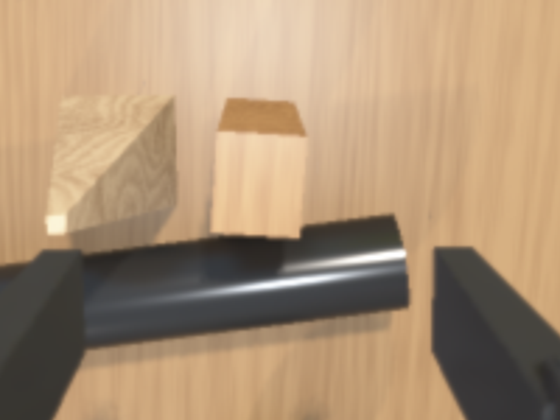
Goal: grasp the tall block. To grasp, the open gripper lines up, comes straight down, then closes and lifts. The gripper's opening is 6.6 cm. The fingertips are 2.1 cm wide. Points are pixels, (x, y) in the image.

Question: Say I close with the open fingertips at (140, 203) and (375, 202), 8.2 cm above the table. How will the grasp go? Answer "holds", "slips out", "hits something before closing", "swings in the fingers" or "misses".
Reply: misses
